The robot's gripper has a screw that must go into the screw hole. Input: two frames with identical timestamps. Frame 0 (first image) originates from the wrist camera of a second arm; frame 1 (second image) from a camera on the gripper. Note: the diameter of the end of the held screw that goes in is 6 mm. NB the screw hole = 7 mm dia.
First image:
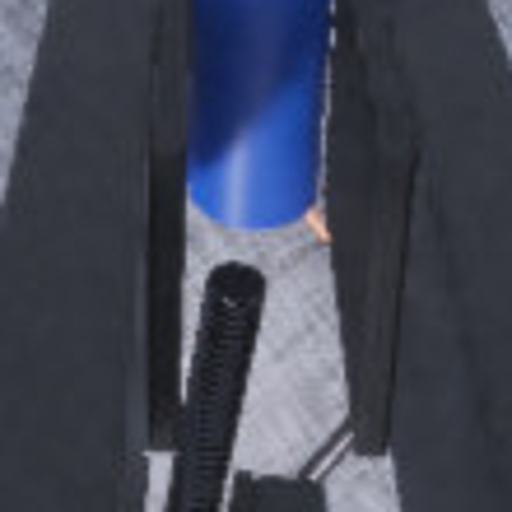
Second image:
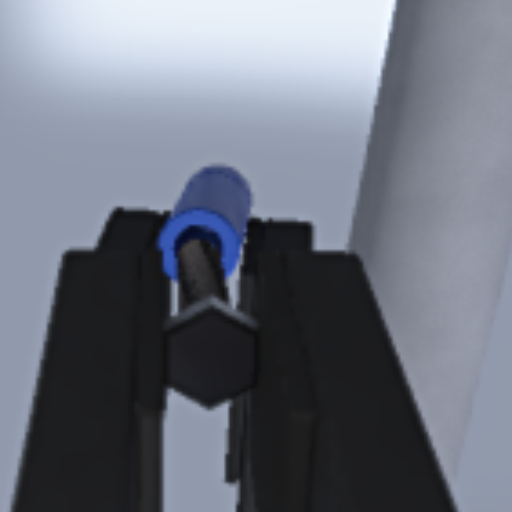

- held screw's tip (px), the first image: [237, 280]
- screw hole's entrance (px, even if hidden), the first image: [252, 191]
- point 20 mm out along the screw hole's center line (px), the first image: [244, 356]
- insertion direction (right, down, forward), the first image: [0.01, -0.80, -0.60]
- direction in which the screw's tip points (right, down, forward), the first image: [0.12, -0.78, -0.61]
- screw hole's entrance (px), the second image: [198, 249]
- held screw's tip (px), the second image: [198, 260]
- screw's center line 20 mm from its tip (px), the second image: [203, 299]
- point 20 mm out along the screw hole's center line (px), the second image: [184, 285]
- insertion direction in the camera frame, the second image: [0.14, -0.35, 0.93]
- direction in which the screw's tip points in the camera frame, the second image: [0.02, -0.34, 0.94]
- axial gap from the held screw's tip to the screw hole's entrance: 11.5 mm
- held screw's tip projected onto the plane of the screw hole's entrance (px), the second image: [206, 241]
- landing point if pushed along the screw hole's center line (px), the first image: [241, 182]

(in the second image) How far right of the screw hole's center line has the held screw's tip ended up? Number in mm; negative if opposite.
1.0

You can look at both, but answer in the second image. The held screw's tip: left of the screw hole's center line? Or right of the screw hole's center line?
right
